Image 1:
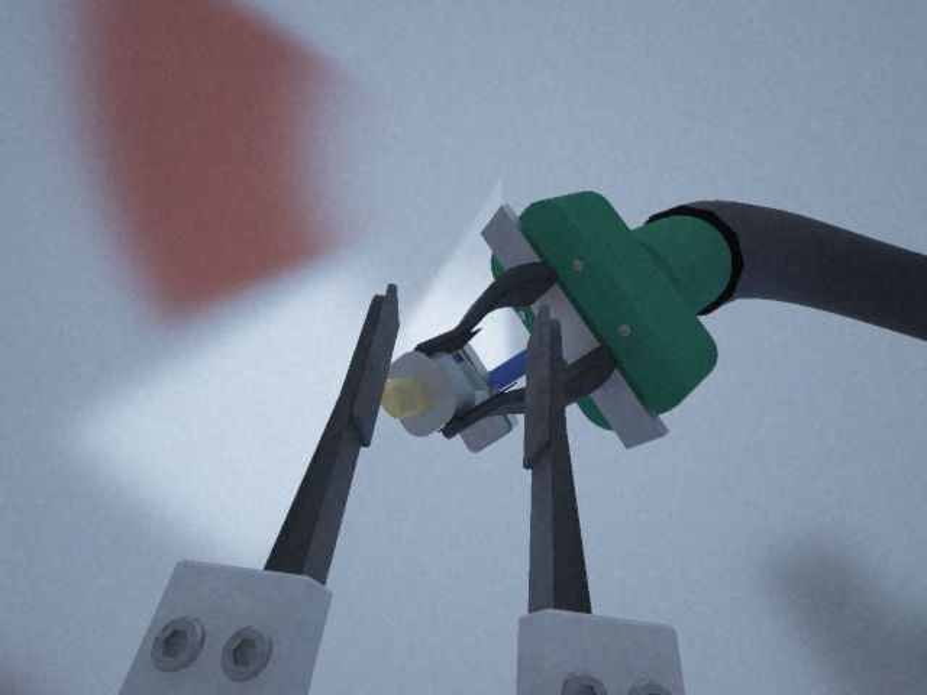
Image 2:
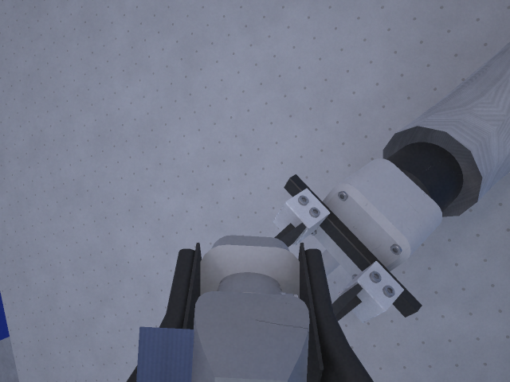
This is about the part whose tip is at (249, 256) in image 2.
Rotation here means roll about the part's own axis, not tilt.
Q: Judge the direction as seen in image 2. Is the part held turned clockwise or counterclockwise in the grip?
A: Clockwise
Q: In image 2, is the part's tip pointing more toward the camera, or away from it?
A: Away
